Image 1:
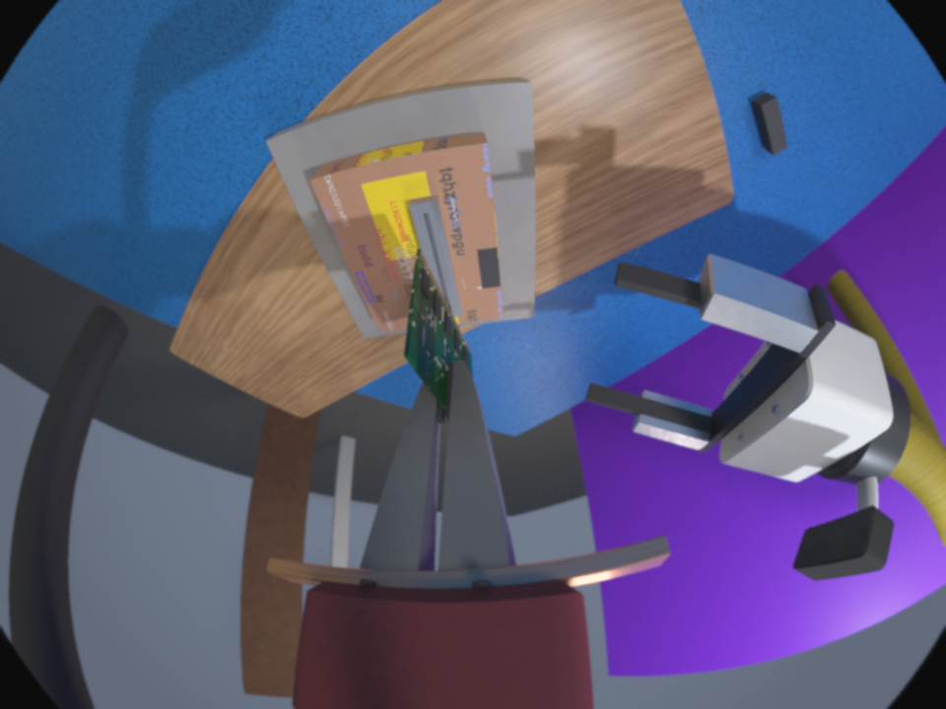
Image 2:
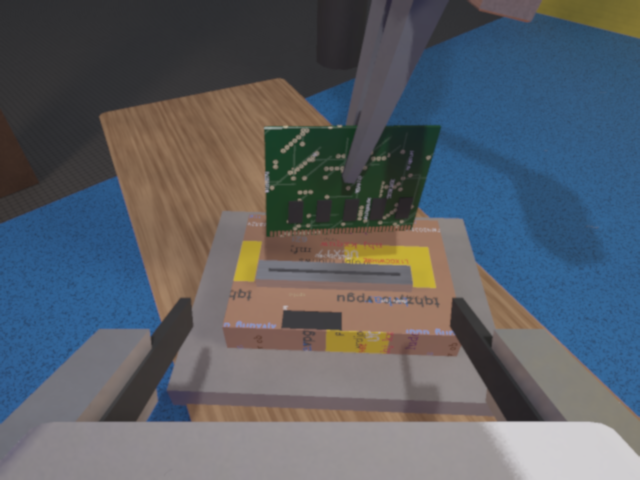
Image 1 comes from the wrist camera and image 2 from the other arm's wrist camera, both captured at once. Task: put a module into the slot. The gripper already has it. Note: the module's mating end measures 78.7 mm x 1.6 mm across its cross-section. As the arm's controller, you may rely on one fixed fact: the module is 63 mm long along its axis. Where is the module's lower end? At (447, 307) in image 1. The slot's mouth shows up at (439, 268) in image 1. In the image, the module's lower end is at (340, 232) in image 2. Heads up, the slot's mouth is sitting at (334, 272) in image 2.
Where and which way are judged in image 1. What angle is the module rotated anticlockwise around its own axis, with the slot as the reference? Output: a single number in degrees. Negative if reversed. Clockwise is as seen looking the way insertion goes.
10

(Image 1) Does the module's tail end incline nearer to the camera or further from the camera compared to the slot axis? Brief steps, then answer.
If it were straight, the module would be seen about 46° from end-on
It's seen about 43° from end-on
Its tail end leans 46 - 43 = 3° nearer to the camera, so its leading end points further from the camera
Final answer: nearer

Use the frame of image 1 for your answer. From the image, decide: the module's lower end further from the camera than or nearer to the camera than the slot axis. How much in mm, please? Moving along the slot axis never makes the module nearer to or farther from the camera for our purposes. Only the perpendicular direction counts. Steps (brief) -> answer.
Image 1: leading end at (447, 307), slot at (439, 268)
Image 2: leading end at (340, 232), slot at (334, 272)
Let g be the gap along the axis, d the offset away from image 1's camera, and s the offset to the right in image 1
s ≈ 5.0 mm
In image 1 it looks 20.9 mm out along the axis: 0.63 g + 0.77 d - 0.01 s = 20.9
In image 2 it looks 2.4 mm across the axis (right is positive): -0.99 d - 0.17 s = 2.4
Solving: g = 37.3 mm, d = -3.3 mm
Final answer: nearer, 3.3 mm
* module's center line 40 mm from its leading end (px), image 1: (447, 367)
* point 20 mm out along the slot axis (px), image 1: (438, 290)
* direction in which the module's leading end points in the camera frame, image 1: [-0.05, -0.77, 0.63]
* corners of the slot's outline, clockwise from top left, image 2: (269, 268), (399, 272), (399, 276), (269, 271)
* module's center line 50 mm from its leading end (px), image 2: (351, 152)
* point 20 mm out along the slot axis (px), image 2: (335, 248)
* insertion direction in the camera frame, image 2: [-0.01, 0.73, 0.69]
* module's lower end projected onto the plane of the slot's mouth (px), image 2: (337, 279)
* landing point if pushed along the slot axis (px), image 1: (447, 263)
